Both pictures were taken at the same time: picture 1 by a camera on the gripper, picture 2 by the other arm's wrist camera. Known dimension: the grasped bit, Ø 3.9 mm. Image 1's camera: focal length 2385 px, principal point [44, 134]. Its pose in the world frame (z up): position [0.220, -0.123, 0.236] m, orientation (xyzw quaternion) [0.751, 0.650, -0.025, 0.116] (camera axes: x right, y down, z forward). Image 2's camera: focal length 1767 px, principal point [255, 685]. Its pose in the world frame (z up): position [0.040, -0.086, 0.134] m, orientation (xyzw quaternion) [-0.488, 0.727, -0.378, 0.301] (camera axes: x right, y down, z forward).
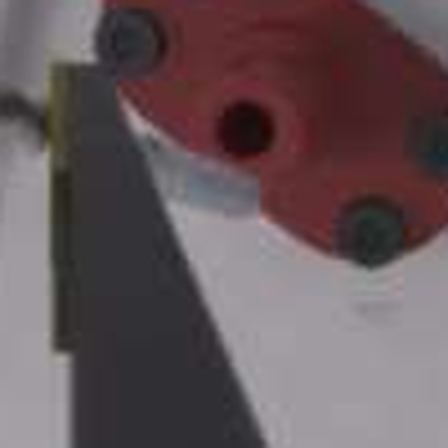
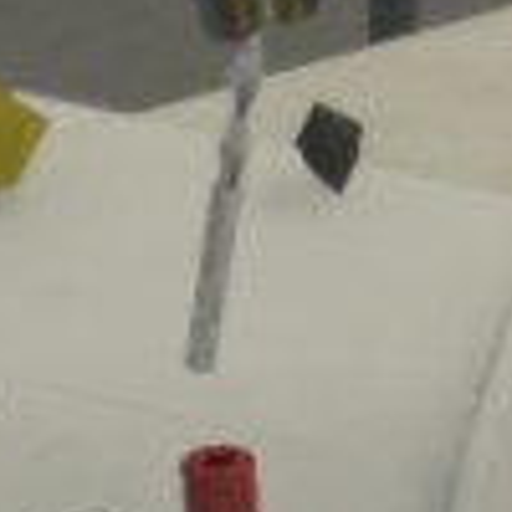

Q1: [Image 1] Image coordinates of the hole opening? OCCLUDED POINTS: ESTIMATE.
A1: [246, 130]
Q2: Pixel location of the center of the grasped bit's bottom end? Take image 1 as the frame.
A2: [240, 196]
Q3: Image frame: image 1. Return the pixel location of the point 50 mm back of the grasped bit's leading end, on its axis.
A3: [15, 117]
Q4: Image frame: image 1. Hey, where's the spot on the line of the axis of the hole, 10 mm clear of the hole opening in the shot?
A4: [233, 147]
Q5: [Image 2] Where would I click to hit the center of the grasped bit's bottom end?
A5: [198, 366]
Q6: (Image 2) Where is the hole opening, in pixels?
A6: [217, 458]
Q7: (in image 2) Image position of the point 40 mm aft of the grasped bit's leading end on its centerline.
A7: [244, 79]
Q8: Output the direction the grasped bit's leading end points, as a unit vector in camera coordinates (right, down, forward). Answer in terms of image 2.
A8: [-0.15, 0.70, 0.70]
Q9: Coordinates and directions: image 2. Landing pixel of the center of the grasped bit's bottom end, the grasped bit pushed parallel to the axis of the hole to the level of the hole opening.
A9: [206, 448]
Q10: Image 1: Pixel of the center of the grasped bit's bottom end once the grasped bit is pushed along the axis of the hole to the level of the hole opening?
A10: [255, 173]
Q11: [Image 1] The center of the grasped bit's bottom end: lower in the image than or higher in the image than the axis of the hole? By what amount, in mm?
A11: Lower, 4 mm
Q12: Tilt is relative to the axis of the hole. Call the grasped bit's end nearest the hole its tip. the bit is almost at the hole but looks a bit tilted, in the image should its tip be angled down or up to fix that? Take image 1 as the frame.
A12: its tip should be angled up.
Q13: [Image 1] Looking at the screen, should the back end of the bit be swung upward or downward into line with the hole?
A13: downward
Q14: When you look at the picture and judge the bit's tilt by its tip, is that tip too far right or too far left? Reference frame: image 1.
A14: The tip is too far right.
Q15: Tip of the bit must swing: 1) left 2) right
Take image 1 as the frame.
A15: 1
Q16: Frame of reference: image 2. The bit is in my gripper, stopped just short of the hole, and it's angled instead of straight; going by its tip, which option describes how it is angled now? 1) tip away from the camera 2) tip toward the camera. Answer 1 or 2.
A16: 1
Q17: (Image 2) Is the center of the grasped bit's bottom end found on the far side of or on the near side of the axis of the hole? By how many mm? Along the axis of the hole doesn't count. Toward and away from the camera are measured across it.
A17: Far side, 4 mm
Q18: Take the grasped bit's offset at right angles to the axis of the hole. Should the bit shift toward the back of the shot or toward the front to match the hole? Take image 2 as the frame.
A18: Toward the front
